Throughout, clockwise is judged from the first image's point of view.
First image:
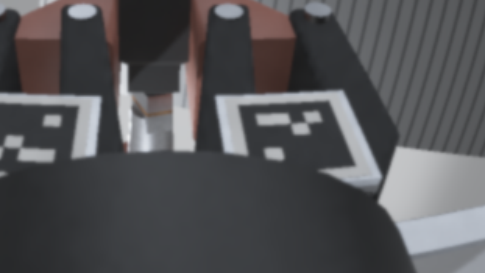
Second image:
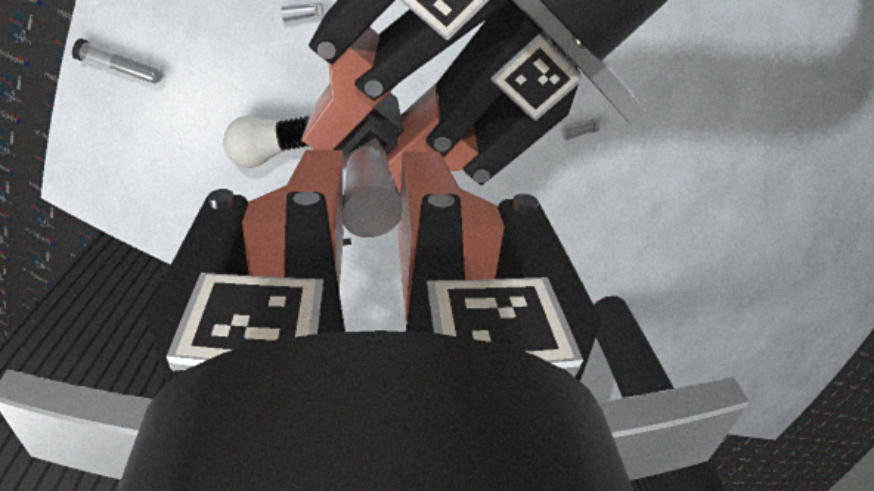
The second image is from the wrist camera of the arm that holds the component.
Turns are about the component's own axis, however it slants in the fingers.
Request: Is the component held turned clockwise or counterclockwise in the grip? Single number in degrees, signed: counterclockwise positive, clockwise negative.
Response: -31
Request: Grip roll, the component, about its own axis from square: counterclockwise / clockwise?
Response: clockwise
